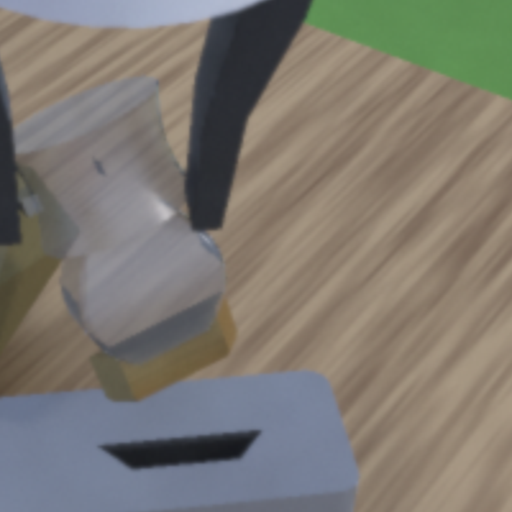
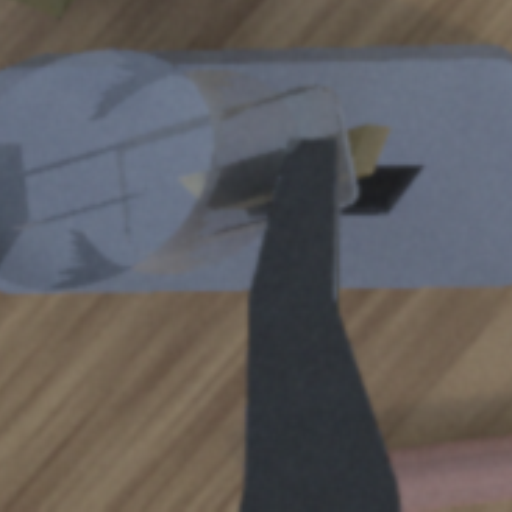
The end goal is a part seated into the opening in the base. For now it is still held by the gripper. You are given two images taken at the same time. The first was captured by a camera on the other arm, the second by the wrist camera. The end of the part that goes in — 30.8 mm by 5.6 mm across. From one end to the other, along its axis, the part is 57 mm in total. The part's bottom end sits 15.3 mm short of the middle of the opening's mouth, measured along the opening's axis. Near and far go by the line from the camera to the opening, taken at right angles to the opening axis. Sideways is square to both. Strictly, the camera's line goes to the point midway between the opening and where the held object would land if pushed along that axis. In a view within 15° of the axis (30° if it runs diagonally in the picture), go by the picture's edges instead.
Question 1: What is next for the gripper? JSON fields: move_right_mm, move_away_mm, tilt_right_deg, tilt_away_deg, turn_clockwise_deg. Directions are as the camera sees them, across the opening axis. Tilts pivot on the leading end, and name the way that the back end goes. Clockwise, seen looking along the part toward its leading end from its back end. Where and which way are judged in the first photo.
{"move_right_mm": 1.4, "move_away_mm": -6.9, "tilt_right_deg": 20, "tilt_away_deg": -13, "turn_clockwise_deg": 15}
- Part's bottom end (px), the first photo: [179, 374]
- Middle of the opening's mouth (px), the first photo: [183, 450]
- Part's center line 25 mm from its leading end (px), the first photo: [137, 267]
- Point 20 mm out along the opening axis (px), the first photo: [185, 380]
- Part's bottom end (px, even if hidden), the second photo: [305, 172]
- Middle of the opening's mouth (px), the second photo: [318, 191]
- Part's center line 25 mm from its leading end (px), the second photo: [226, 170]
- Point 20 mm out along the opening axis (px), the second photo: [303, 230]
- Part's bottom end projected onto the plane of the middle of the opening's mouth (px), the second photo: [316, 147]
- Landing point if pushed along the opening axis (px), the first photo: [177, 427]

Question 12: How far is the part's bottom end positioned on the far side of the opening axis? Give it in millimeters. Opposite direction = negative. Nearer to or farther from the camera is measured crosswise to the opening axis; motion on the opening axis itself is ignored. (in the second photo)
-6.4

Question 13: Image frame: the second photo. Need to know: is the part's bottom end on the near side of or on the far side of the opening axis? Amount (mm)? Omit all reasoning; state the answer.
6.4 mm to the near side
